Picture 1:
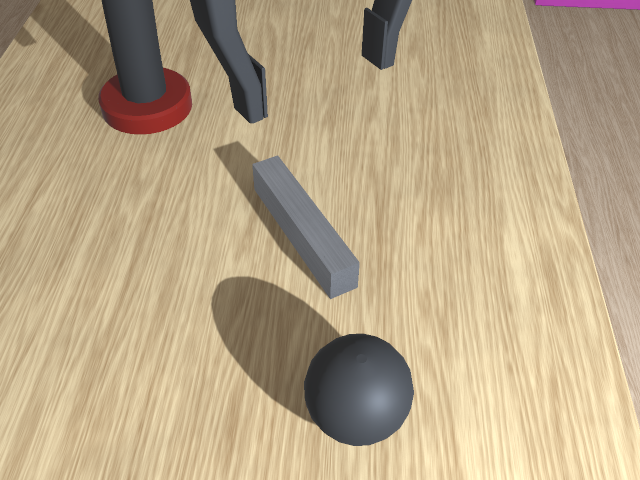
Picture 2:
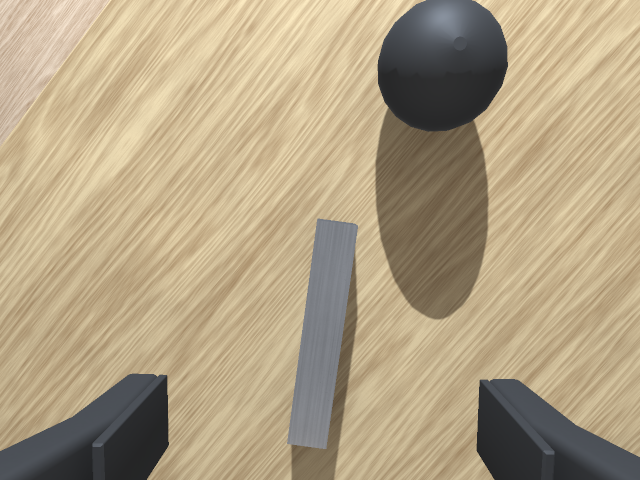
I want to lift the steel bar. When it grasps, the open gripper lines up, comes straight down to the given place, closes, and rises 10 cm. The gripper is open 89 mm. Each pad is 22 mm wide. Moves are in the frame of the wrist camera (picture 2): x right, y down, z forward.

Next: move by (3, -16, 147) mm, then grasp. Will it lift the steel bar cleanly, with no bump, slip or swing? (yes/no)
yes

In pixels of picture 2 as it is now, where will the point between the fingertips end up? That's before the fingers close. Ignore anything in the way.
(326, 292)
